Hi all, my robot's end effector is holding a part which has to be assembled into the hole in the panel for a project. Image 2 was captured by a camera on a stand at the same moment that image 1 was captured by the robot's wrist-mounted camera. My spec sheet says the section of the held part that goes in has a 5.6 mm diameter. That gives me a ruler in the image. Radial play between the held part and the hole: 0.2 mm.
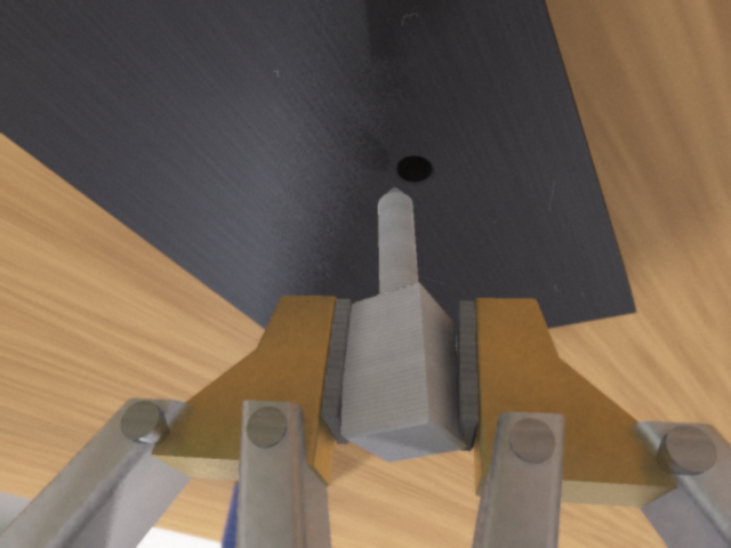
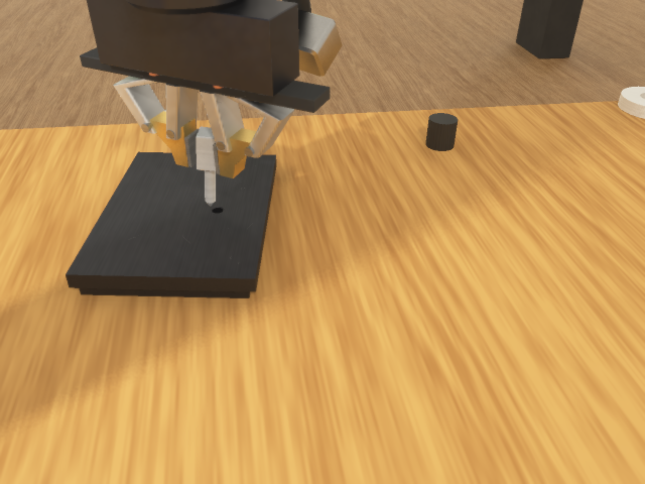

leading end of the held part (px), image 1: [394, 190]
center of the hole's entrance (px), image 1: [414, 171]
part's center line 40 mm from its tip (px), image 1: [405, 422]
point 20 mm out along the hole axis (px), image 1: [409, 266]
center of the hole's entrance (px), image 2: [217, 209]
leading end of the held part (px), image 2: [210, 205]
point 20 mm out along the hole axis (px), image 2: [214, 176]
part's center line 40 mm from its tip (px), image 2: [209, 137]
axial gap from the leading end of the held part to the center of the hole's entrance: 3 mm
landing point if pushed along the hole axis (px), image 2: [210, 209]
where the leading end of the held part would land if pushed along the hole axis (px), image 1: [395, 178]
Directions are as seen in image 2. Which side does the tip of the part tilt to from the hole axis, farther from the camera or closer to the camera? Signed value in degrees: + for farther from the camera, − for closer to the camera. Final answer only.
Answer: 3
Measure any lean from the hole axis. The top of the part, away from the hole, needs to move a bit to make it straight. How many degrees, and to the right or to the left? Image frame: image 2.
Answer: 4° to the left
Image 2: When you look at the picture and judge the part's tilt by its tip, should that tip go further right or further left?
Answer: The tip should go further right.
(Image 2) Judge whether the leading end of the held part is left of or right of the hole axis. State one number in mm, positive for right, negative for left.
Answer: -4
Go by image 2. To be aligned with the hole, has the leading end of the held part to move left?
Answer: no
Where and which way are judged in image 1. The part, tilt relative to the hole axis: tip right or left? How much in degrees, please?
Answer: left, 5°
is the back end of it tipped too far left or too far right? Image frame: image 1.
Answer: right
